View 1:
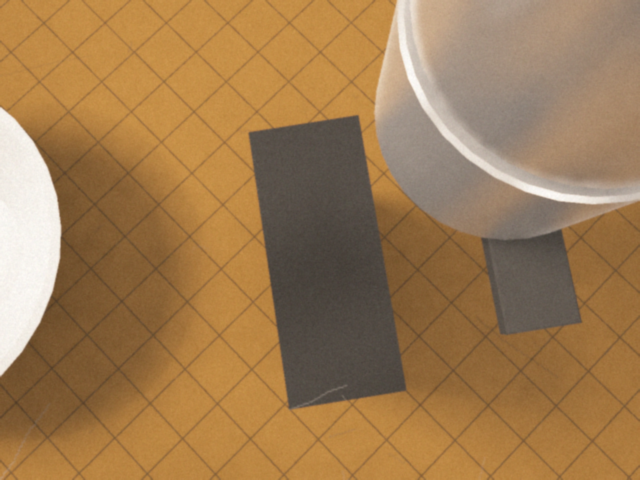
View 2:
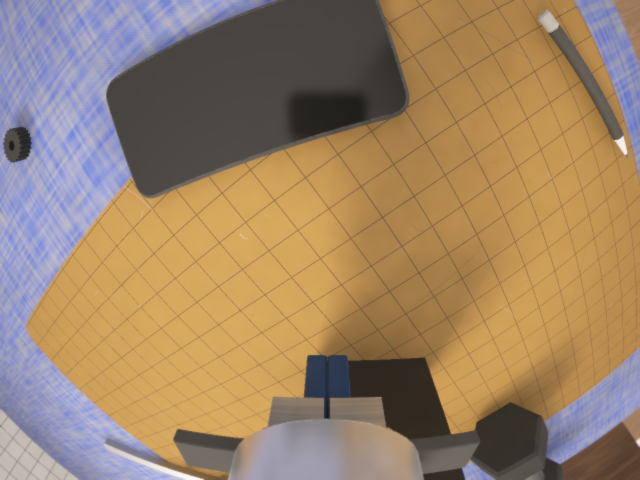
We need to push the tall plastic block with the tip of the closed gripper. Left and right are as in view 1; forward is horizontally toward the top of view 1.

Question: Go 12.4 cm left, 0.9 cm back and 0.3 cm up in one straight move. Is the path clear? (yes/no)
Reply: no
